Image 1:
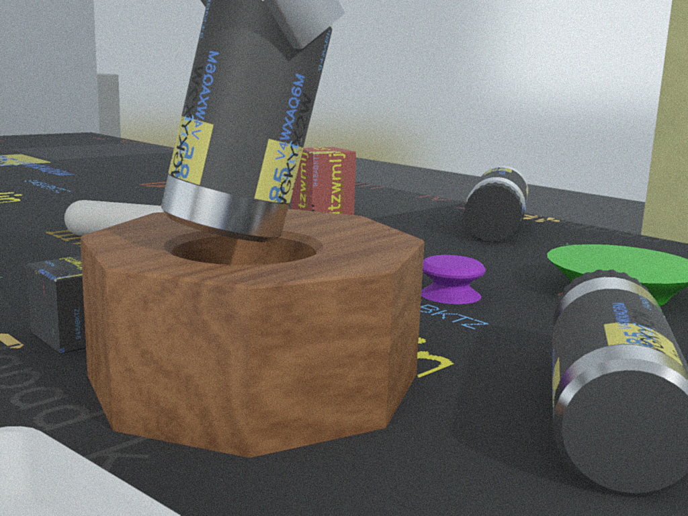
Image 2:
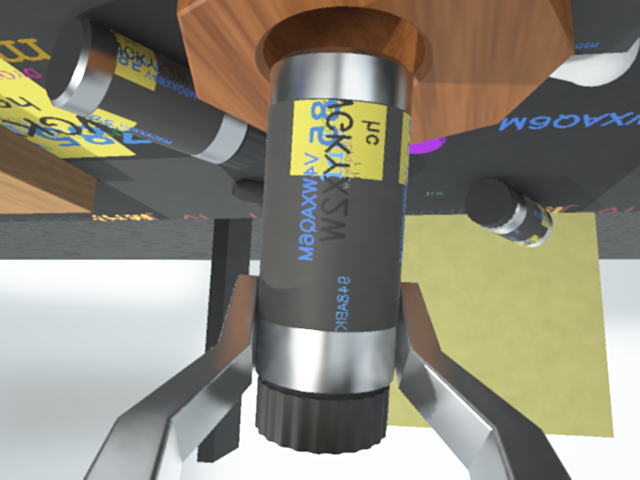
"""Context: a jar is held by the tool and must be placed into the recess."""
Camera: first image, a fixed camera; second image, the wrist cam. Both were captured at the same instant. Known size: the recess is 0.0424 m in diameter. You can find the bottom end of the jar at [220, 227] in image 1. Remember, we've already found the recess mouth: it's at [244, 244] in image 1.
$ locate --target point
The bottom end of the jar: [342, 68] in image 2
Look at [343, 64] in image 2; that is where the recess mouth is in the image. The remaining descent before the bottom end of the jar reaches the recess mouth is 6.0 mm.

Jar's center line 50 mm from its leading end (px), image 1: [261, 54]
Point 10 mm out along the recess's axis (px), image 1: [244, 211]
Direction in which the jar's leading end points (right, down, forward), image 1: [-0.25, 0.96, 0.13]
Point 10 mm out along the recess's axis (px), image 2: [342, 99]
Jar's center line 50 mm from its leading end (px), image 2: [330, 271]
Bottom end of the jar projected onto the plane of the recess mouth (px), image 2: [342, 46]
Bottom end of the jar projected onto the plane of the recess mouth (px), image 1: [220, 247]
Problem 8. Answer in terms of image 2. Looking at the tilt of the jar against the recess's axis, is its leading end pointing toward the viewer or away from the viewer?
Toward
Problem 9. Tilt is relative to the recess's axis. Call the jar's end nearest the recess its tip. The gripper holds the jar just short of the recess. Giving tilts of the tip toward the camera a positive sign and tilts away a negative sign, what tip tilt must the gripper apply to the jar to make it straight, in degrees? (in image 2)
-14°
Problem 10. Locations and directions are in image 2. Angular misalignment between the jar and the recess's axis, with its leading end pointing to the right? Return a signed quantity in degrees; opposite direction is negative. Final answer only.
2
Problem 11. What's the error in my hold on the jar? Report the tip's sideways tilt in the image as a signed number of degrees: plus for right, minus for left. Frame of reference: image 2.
2°
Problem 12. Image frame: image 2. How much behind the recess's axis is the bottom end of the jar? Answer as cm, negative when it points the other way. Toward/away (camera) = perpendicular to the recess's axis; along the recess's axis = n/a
-0.79
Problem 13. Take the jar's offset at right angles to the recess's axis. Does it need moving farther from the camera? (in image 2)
Yes.
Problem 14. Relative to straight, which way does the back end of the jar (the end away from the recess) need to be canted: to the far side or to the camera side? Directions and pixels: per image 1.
Camera side
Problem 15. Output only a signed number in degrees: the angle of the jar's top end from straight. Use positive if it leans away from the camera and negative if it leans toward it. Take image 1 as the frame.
4
